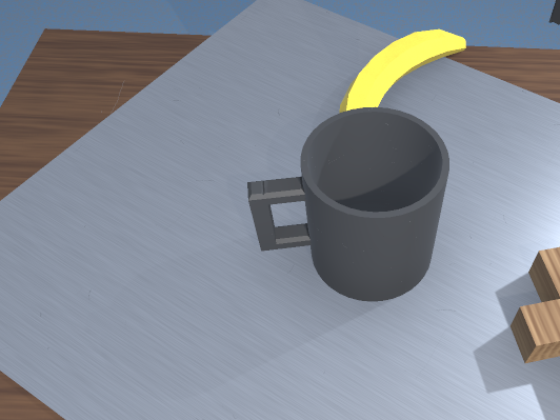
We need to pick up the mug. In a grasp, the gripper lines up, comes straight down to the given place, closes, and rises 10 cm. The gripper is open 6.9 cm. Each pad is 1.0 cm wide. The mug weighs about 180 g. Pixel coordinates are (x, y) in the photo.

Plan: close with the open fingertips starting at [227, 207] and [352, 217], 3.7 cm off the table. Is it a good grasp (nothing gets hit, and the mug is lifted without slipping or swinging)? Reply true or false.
true
